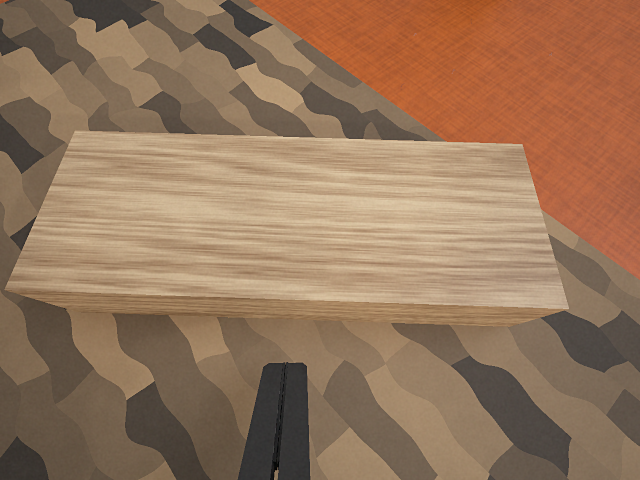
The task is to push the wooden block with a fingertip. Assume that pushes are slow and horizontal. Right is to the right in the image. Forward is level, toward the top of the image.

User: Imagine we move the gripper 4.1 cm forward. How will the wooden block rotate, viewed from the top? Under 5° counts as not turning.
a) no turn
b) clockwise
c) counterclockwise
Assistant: a

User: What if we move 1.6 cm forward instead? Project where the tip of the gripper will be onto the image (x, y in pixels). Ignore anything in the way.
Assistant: (287, 316)

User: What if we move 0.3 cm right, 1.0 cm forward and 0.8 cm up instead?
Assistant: (293, 330)
